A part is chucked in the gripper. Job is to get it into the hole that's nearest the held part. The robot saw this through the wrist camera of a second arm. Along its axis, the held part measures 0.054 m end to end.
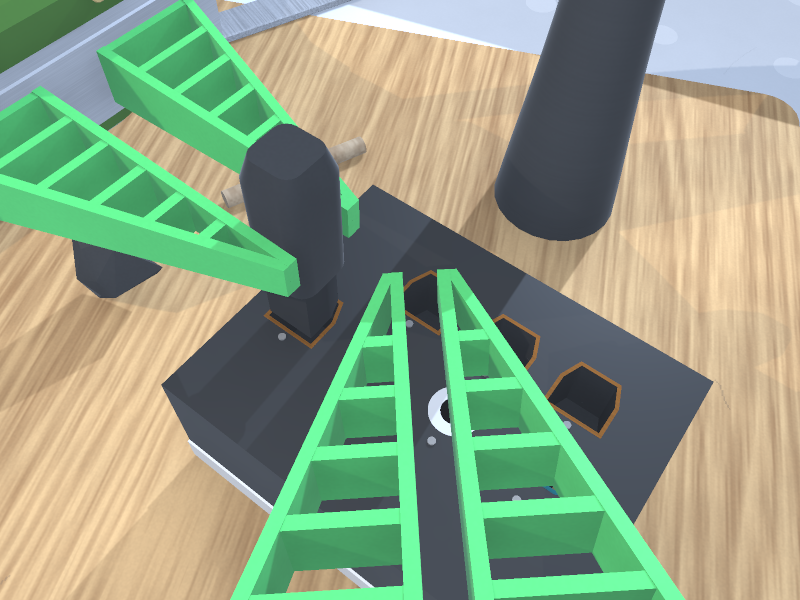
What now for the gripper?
It's lined up and straight, so guide it straight in.
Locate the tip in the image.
(307, 307)
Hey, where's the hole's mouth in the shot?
(307, 311)
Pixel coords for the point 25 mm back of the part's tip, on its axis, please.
(299, 246)
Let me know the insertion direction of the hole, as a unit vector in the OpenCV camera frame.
[-0.03, 0.56, 0.83]
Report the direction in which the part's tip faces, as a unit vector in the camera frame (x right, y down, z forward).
[-0.03, 0.56, 0.83]
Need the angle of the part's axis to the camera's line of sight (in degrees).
34
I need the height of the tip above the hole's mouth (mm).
2.1
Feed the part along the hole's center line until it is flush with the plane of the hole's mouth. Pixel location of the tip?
(308, 312)
